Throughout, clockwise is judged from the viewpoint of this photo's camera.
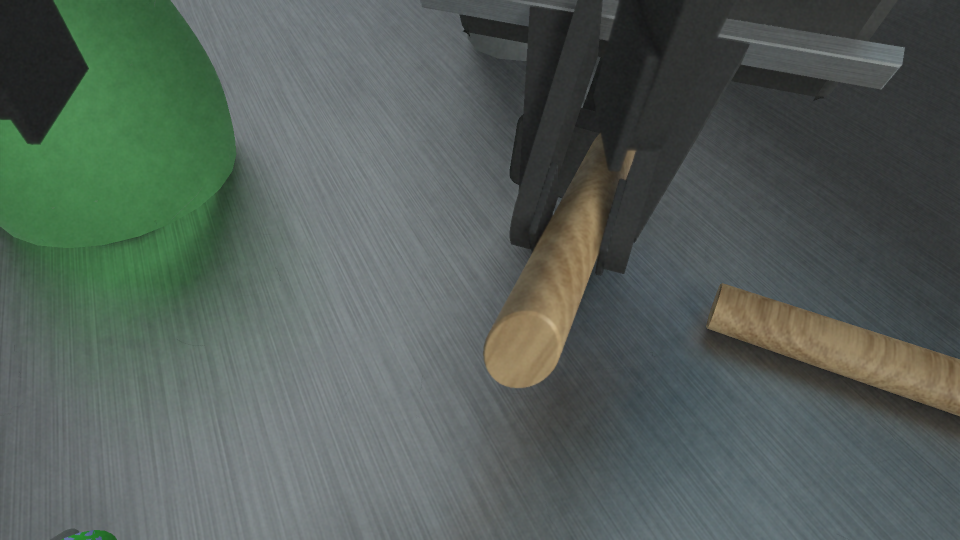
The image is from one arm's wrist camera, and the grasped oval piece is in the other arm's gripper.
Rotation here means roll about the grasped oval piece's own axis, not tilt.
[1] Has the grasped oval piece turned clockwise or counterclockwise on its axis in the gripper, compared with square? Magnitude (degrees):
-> 17° clockwise
